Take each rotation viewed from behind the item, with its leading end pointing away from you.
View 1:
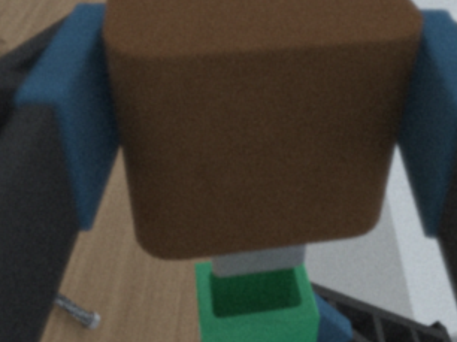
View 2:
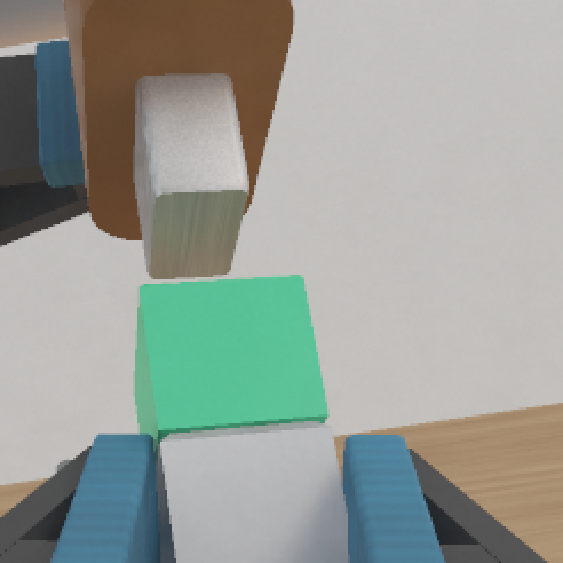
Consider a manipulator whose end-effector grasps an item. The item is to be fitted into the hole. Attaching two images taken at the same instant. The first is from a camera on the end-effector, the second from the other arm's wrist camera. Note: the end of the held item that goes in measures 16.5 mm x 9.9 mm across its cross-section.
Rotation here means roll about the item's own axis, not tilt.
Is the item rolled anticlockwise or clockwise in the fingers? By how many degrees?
11 deg anticlockwise
